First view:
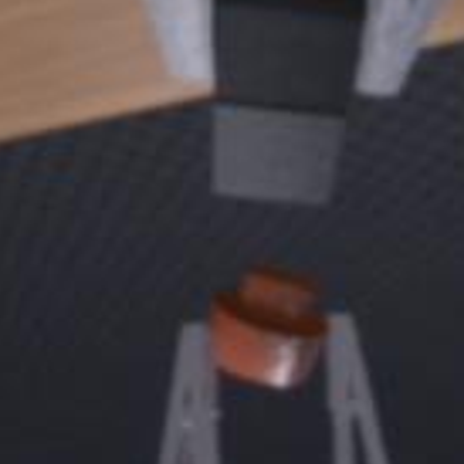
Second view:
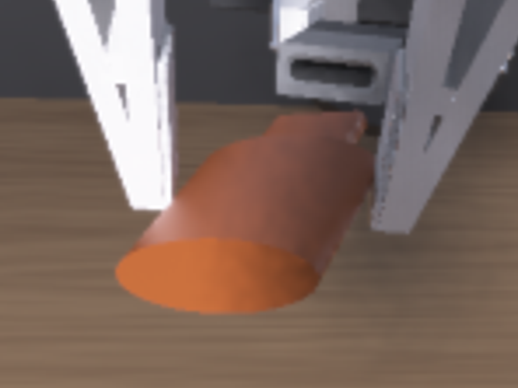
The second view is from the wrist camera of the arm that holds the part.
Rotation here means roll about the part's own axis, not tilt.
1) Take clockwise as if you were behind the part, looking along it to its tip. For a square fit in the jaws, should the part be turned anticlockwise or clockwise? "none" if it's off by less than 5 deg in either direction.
Clockwise
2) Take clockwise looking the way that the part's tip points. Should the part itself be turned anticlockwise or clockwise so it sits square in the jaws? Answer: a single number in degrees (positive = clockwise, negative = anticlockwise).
14
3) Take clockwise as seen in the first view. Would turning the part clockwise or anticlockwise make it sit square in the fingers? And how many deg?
14 deg anticlockwise
